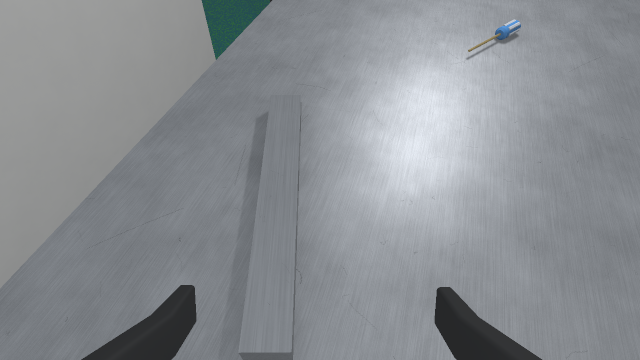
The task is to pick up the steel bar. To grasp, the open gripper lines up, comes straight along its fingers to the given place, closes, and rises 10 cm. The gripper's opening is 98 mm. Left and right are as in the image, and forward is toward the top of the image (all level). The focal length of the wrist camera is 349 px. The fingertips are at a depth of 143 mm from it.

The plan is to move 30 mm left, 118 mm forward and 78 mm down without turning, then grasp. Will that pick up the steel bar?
No.

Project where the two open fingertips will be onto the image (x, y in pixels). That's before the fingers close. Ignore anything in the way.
(217, 192) and (340, 193)

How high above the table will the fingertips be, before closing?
31 mm
